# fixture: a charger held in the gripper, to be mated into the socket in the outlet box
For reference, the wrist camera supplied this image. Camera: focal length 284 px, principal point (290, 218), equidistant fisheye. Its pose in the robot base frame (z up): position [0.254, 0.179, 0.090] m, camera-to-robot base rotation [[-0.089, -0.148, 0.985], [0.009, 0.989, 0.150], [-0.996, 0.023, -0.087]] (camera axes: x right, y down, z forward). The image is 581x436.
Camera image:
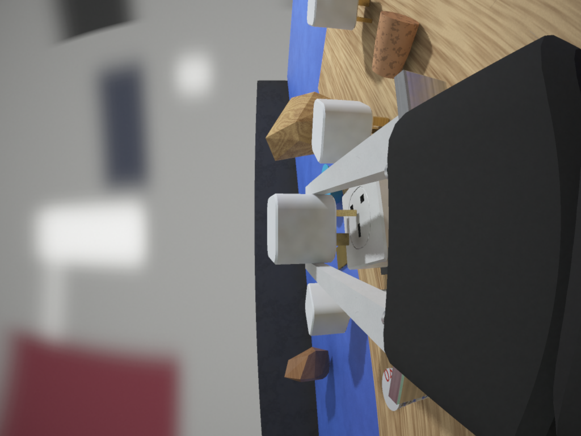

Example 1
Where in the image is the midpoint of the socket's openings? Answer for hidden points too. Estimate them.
(358, 218)
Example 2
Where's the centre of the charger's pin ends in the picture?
(348, 227)
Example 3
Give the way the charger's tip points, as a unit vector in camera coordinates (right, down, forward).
[0.98, 0.00, 0.19]
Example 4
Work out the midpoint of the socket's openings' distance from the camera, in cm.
17.9 cm
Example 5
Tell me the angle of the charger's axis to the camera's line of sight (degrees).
67 deg
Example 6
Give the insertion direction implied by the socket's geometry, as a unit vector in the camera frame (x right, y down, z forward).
[1.00, -0.02, 0.09]
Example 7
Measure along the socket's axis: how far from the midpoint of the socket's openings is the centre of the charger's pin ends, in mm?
2.9 mm
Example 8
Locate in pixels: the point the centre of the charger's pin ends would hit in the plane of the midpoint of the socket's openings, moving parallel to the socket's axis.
(352, 227)
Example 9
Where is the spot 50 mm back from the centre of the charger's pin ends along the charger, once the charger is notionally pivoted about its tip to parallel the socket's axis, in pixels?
(272, 229)
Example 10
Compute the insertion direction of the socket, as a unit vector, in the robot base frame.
[0.00, 0.00, -1.00]
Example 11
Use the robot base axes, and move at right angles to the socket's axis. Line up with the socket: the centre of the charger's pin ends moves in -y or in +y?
-y
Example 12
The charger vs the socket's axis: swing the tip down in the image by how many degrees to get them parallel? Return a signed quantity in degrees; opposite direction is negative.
-1
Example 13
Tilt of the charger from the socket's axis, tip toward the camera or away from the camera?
away
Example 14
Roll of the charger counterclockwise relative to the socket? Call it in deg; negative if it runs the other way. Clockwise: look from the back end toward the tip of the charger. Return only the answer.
-14
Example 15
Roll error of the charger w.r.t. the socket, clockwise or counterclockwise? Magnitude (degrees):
clockwise, 14 deg
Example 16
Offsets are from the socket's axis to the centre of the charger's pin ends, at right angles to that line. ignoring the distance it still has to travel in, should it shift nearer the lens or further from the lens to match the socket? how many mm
nearer the lens, 12.2 mm
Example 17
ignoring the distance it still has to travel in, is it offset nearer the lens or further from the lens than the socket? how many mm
further from the lens, 12.2 mm
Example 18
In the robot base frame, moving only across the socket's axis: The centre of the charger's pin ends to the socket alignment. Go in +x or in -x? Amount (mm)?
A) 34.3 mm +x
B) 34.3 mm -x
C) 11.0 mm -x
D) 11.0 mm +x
C
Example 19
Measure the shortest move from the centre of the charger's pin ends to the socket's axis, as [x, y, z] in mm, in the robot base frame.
[-11.0, -7.8, 0.0]
